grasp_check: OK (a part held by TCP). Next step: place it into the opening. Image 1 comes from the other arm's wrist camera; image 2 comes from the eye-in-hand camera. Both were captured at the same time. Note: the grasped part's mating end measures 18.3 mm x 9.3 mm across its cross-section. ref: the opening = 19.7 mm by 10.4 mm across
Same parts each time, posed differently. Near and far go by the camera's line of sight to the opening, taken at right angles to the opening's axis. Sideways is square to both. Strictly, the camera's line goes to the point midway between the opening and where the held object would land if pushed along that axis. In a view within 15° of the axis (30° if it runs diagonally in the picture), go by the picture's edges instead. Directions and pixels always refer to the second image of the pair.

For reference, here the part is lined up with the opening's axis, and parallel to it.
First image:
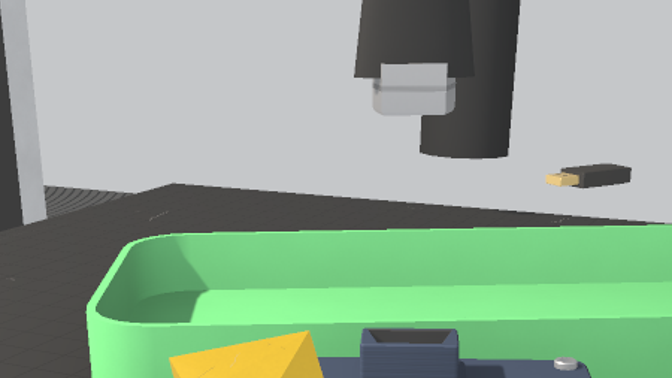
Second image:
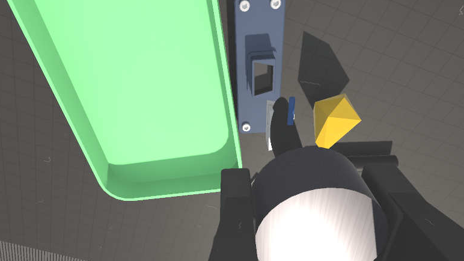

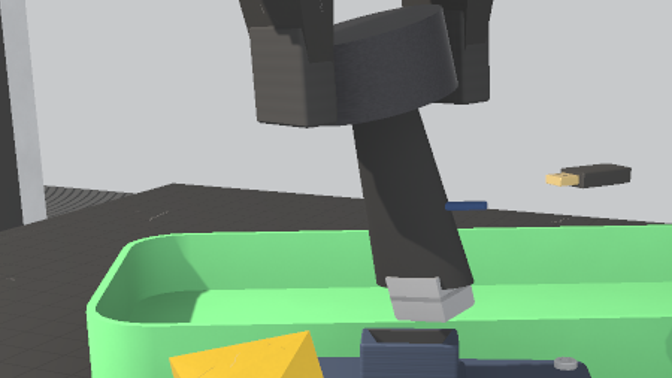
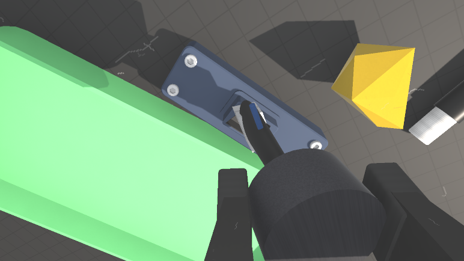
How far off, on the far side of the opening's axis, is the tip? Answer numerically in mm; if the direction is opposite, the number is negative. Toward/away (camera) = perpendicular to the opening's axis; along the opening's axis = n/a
-7

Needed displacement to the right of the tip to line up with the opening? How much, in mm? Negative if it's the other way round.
0

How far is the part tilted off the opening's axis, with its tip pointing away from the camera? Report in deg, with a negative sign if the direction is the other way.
-4.2

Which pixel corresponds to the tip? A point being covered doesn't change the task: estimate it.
[248, 118]

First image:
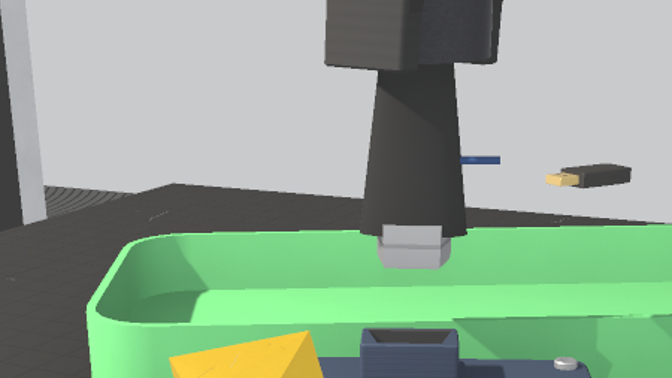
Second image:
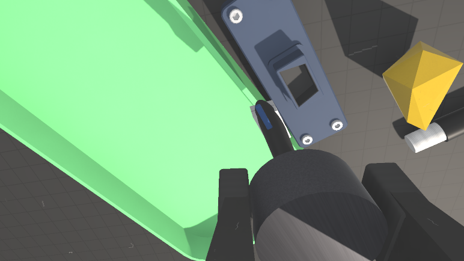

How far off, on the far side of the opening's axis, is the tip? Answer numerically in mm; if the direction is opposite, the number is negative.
1

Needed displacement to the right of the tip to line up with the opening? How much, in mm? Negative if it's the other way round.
18

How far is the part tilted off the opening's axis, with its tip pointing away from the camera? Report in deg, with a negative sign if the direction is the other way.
0.2

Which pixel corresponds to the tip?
[268, 117]

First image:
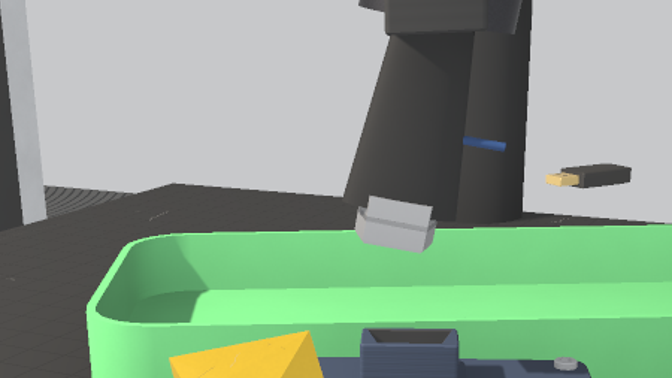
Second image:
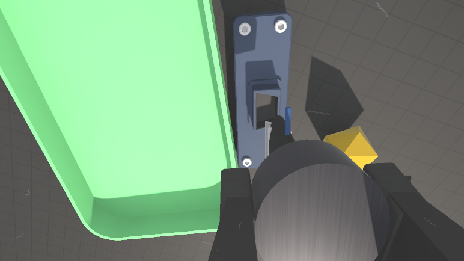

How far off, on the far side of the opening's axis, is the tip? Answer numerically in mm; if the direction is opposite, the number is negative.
4

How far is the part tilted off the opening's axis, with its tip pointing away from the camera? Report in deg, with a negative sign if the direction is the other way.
9.7

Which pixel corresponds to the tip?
[275, 140]

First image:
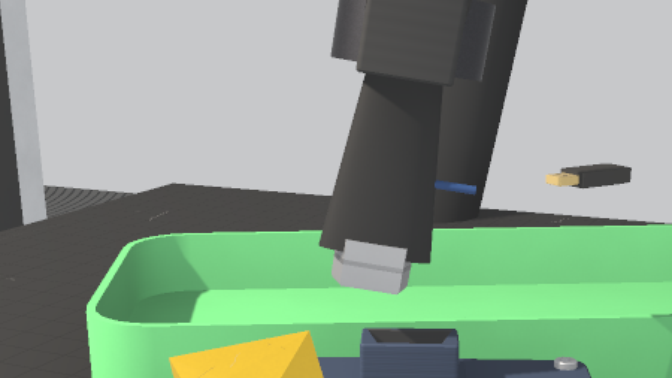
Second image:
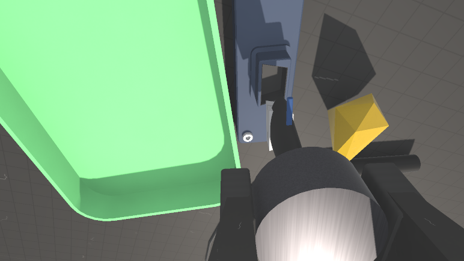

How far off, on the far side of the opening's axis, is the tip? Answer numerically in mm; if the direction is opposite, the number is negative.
9

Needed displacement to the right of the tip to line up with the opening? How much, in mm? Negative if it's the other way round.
4

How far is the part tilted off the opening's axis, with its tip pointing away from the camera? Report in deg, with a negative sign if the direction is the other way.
9.9

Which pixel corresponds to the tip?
[277, 118]
